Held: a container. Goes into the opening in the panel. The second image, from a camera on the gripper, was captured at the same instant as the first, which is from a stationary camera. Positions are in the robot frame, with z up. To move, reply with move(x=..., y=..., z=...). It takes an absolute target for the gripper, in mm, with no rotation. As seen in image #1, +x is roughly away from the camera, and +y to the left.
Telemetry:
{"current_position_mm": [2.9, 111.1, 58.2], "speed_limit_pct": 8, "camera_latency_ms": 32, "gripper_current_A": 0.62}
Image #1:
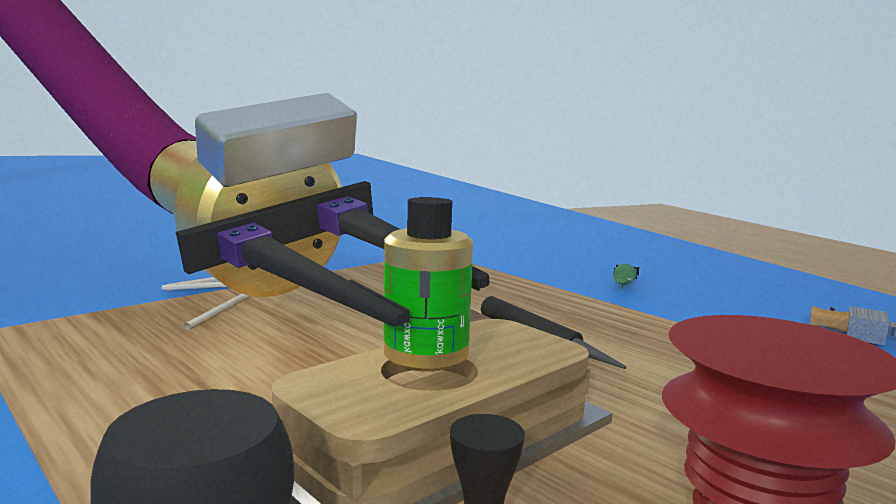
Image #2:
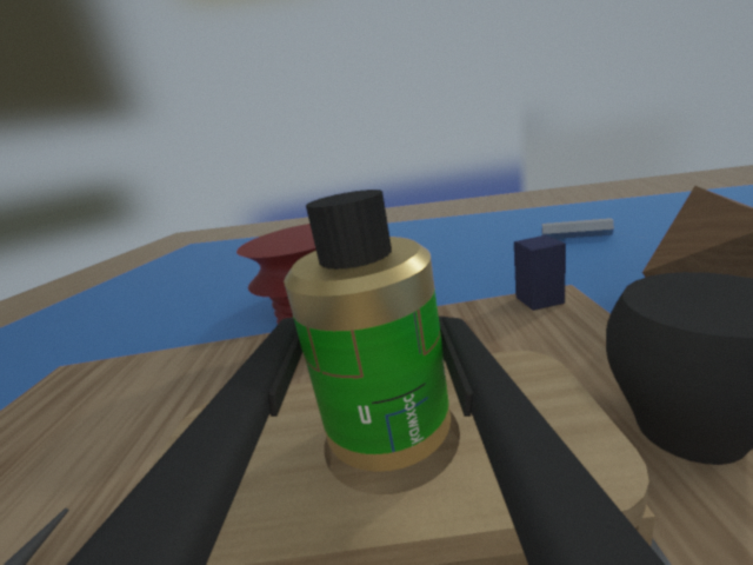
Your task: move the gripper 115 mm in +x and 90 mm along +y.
move(x=117.9, y=201.1, z=58.2)
